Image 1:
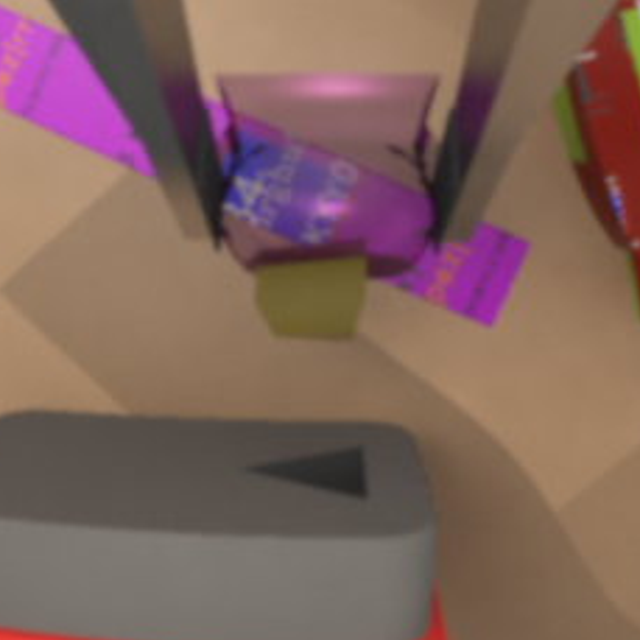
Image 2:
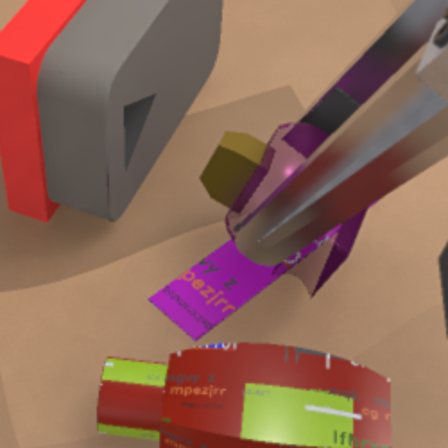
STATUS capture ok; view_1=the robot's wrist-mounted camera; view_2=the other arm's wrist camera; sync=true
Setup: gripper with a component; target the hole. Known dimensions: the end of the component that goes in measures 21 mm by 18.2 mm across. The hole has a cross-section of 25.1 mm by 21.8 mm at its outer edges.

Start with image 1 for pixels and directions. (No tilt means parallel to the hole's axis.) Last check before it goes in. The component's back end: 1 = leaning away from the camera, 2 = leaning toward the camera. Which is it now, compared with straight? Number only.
1
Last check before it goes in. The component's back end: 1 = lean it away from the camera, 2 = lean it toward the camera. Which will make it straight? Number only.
2
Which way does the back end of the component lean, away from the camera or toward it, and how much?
Away from the camera, 19 degrees.
